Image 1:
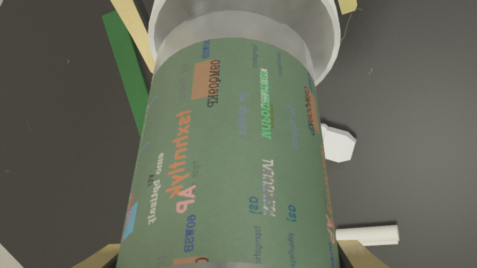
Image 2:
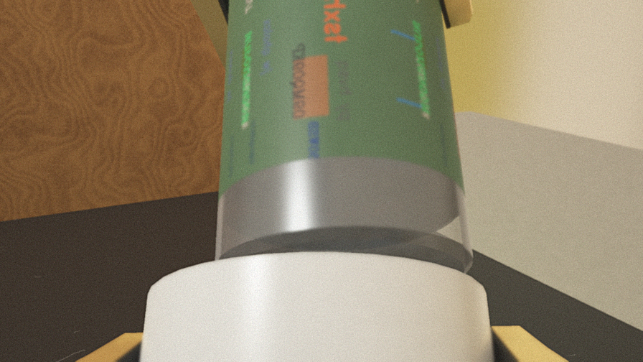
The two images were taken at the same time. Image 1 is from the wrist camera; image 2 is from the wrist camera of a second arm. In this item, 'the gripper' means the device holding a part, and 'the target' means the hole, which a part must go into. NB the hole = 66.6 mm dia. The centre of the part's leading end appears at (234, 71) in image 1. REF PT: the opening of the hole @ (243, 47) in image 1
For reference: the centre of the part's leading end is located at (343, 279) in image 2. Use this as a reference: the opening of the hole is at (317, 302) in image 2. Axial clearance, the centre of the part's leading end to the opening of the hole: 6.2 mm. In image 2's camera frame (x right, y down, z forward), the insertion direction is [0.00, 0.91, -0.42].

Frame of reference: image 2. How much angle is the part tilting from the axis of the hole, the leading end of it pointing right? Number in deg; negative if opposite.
1
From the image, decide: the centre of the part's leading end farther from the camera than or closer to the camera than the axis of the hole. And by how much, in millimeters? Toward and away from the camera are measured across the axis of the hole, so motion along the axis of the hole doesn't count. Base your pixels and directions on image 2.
Farther, 4 mm
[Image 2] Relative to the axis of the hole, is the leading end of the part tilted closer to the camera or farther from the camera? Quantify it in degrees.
0°
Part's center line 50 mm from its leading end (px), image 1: (231, 183)
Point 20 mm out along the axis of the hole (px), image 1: (242, 85)
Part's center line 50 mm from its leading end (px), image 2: (336, 92)
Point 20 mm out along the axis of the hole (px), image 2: (317, 216)
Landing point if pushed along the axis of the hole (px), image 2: (344, 306)
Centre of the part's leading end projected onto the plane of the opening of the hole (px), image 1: (234, 60)
